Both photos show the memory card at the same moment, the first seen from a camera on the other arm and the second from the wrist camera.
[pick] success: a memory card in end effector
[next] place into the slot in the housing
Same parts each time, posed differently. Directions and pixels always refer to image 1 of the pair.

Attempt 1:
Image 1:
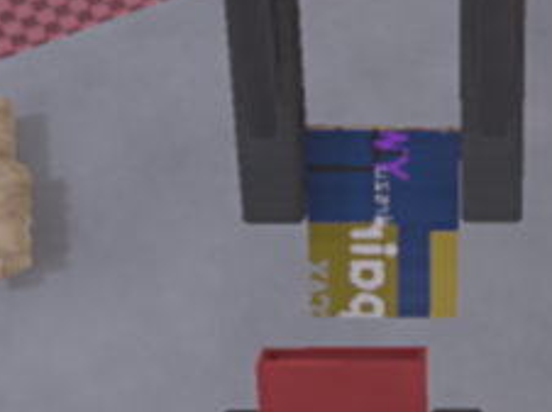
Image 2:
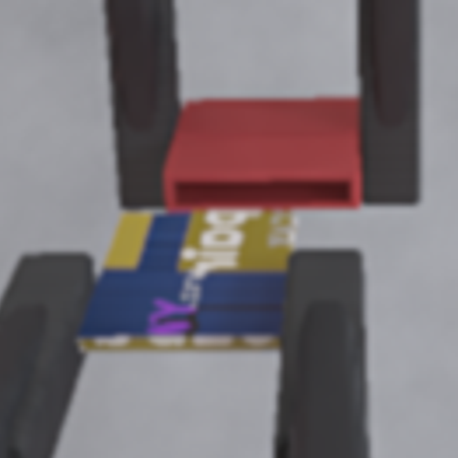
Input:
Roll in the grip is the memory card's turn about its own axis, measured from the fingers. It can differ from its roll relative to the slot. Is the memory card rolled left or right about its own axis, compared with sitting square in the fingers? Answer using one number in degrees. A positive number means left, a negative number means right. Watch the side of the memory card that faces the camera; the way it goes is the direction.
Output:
0

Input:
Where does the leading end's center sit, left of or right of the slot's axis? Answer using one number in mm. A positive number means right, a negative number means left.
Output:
7.1

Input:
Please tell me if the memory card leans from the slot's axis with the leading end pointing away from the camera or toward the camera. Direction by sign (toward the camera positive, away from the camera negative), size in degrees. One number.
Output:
2
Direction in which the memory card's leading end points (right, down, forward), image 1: [-0.02, 0.95, 0.31]

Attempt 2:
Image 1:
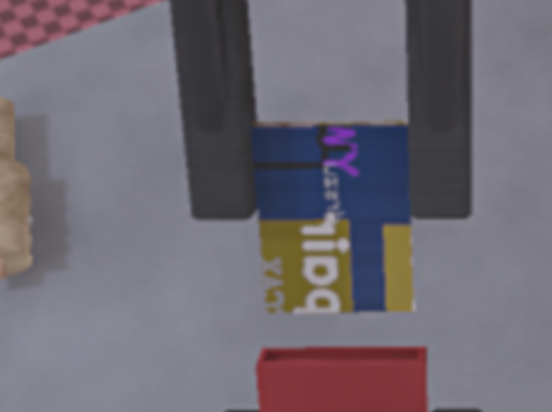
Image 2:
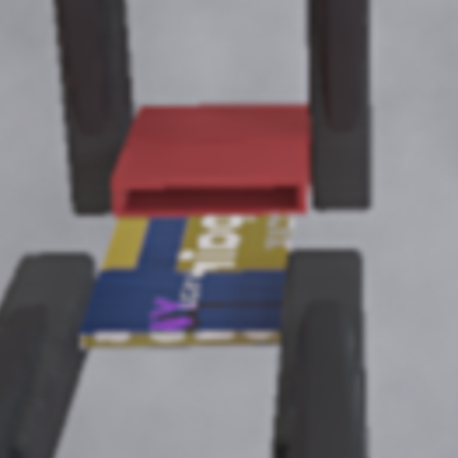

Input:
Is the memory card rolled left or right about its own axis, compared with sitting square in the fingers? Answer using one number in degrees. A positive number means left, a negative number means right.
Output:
0

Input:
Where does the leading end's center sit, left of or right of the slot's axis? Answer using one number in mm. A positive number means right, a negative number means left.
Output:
0.0

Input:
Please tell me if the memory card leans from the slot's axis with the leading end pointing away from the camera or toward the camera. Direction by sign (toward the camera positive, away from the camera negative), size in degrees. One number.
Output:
0

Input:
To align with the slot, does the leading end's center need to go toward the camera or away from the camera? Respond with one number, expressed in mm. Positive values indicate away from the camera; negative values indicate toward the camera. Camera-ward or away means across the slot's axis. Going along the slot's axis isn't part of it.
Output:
0.0
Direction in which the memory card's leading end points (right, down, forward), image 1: [0.00, 0.94, 0.35]

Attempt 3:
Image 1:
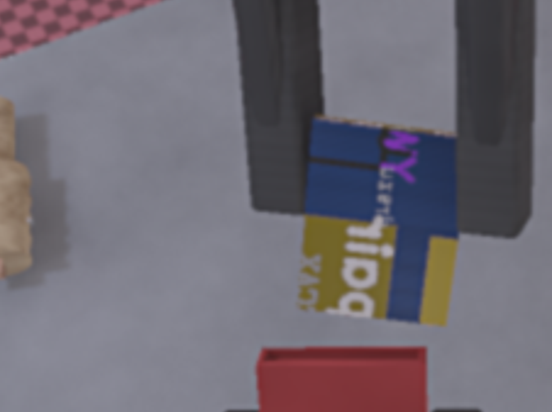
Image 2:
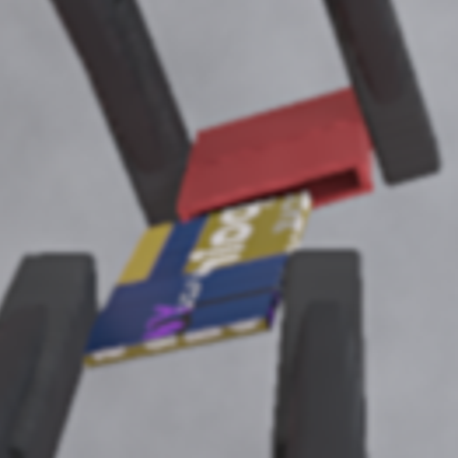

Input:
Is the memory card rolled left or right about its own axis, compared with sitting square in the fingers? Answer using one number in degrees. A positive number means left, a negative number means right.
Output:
-16

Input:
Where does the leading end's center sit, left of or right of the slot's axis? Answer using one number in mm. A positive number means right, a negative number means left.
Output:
5.1

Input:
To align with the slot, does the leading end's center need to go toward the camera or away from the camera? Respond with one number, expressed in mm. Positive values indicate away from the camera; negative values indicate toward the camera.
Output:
3.8
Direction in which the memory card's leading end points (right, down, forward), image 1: [-0.13, 0.93, 0.34]

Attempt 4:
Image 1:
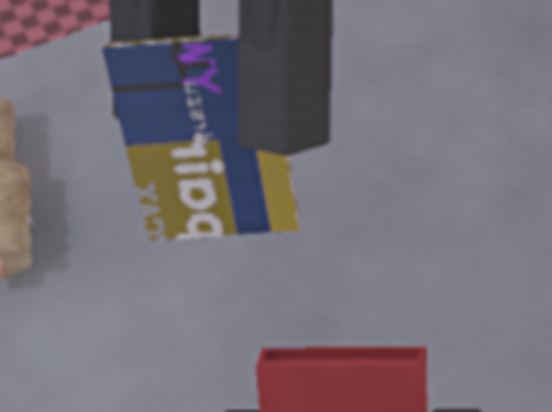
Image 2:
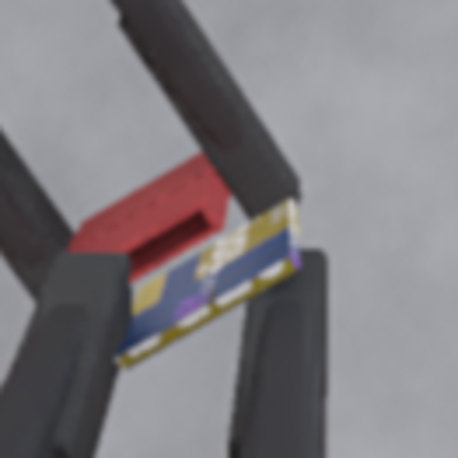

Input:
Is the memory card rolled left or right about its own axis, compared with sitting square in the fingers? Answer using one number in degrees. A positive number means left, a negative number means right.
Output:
-29

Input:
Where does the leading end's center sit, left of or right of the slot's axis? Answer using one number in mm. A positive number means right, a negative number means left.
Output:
-17.3

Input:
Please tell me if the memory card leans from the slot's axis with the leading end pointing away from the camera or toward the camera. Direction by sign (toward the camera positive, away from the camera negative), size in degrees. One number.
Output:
-4
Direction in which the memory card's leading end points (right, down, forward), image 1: [0.08, 0.90, 0.43]
